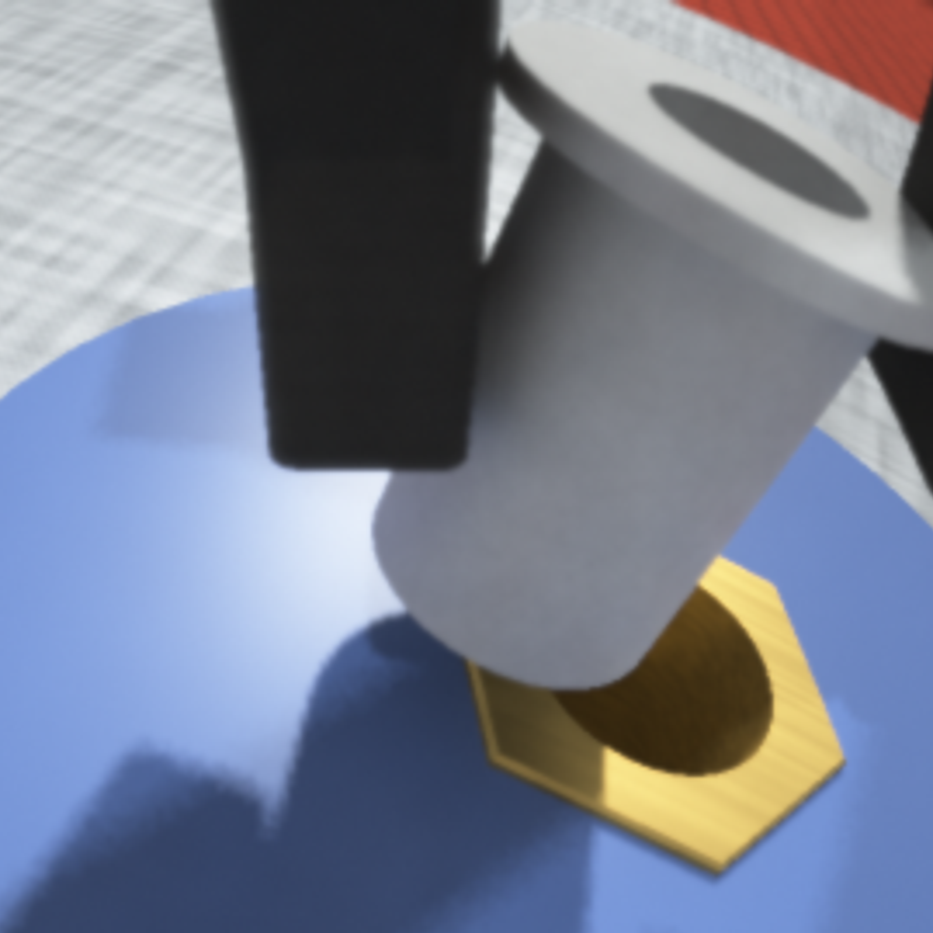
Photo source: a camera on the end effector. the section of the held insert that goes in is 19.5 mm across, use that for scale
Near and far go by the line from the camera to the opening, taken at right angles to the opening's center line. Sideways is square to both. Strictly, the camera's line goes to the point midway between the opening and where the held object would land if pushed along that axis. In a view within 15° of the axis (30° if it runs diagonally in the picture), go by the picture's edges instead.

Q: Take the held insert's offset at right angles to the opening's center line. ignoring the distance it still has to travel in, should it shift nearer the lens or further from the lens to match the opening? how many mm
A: further from the lens, 6.8 mm
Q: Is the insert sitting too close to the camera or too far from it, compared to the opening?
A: Too close
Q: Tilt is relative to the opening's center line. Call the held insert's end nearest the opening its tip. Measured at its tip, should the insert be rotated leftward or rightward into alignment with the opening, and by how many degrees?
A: Rightward, 2°
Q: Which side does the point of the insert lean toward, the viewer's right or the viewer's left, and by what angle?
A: The viewer's left, 2°
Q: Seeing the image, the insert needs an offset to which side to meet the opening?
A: The right
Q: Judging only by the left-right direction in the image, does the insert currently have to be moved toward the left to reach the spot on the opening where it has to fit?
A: No
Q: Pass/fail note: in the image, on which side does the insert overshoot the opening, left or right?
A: Left
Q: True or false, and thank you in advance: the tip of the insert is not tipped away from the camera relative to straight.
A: True
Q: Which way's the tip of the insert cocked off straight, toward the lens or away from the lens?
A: Toward
